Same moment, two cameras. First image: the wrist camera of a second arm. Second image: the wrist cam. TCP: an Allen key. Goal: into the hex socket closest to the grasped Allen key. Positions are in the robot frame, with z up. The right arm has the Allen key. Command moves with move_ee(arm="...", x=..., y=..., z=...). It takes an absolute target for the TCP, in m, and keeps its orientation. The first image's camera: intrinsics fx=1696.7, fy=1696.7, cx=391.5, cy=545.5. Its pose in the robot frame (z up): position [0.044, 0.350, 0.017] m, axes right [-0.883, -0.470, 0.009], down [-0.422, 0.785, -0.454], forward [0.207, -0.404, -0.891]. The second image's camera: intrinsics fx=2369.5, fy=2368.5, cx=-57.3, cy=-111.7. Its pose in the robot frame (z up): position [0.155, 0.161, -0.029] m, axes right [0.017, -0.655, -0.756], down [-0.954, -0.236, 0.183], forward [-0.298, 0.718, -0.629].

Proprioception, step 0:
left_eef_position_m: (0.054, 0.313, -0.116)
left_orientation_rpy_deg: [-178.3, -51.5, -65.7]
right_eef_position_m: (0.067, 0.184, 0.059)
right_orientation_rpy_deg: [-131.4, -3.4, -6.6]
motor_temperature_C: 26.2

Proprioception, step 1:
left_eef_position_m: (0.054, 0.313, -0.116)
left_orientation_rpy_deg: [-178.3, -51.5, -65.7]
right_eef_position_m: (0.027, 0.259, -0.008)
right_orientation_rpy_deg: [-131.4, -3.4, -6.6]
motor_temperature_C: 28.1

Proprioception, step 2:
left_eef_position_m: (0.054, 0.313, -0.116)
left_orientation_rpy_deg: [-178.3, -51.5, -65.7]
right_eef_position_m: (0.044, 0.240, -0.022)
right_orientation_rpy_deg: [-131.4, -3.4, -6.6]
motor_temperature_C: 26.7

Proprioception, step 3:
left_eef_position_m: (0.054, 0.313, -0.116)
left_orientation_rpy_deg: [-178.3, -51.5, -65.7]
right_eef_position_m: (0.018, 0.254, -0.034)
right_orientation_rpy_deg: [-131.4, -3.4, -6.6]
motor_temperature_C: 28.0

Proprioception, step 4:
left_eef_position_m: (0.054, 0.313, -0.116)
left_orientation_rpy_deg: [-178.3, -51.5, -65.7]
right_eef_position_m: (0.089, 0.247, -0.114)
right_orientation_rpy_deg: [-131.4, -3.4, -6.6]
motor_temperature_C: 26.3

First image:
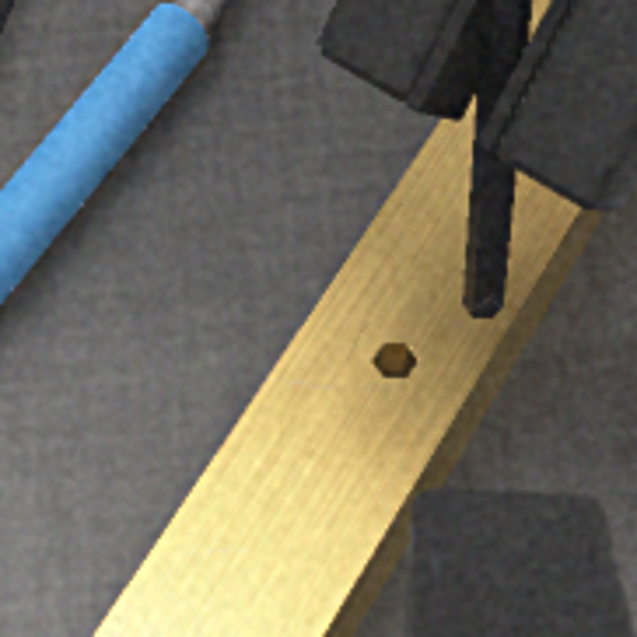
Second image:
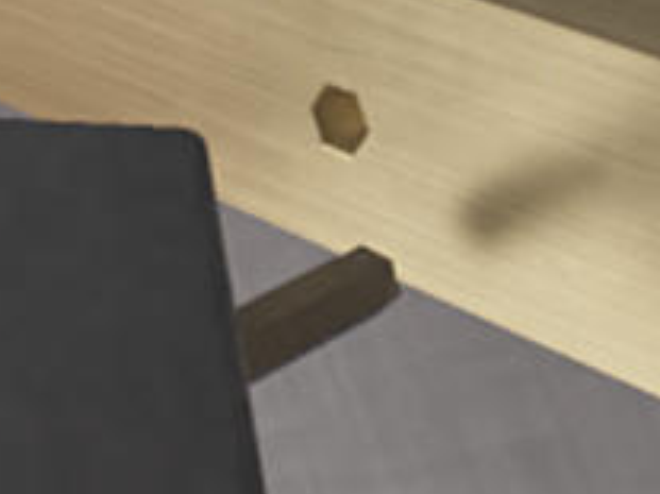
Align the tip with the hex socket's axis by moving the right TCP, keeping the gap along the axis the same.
move_ee(arm="right", x=0.096, y=0.255, z=-0.114)

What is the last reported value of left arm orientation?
[-178.3, -51.5, -65.7]
